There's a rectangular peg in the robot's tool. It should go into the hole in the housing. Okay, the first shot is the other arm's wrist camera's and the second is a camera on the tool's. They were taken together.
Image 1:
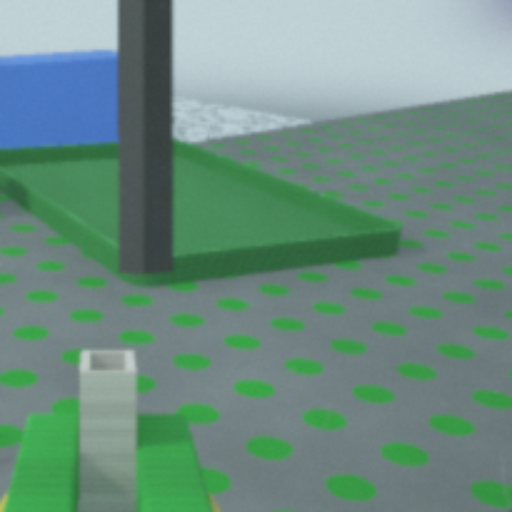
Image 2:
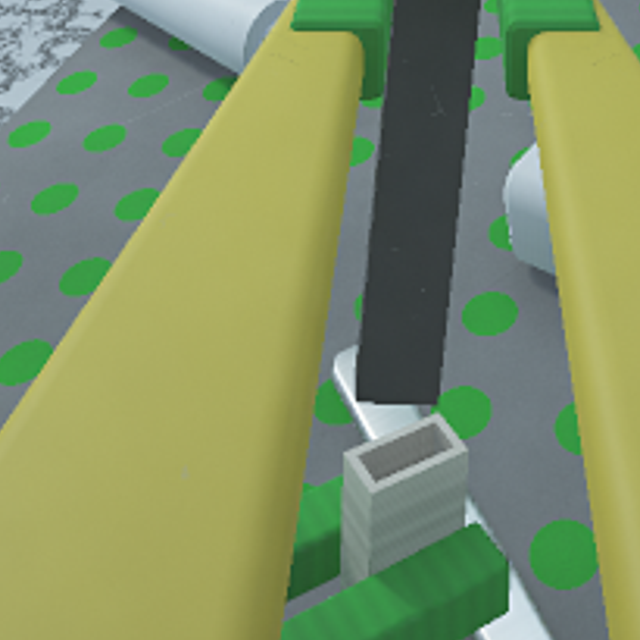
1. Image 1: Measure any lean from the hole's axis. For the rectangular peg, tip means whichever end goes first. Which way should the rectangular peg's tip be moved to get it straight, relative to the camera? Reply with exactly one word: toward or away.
away

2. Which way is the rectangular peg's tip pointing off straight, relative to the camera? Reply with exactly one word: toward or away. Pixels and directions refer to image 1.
toward

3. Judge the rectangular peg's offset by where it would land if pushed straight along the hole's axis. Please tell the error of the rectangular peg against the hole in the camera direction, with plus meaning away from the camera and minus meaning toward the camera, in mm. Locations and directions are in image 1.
-5 mm

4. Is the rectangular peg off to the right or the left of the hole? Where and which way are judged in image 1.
It's off to the right.

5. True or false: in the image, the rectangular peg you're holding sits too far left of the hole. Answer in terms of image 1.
False
